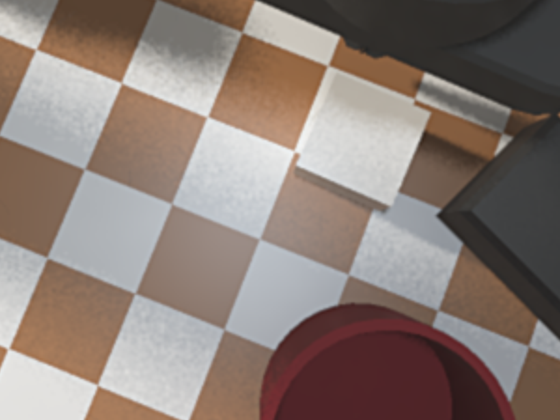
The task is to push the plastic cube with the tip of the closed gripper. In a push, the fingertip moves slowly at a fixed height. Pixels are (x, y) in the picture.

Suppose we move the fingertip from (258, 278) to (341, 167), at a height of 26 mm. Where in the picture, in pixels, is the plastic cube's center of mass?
(358, 144)

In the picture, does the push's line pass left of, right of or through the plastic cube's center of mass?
Through it

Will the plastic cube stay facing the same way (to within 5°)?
Yes
